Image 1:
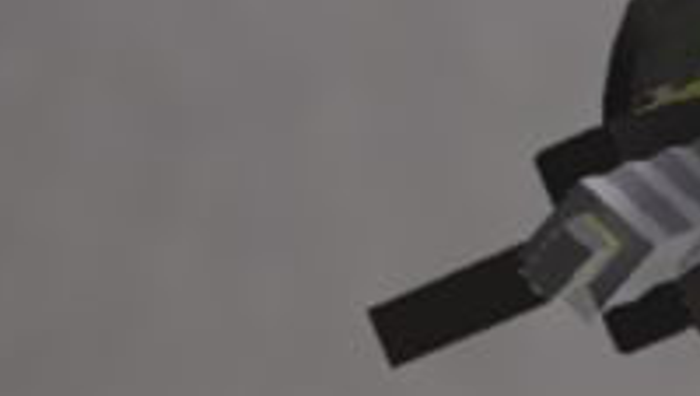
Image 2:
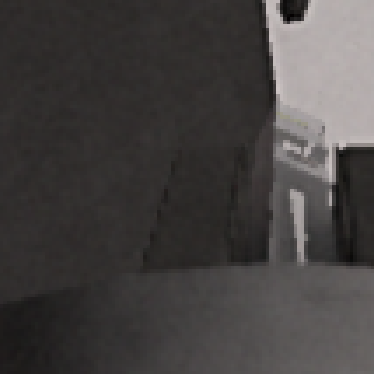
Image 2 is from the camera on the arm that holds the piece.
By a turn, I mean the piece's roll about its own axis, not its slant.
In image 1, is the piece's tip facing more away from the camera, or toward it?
toward
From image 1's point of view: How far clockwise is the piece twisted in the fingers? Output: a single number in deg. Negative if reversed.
-25
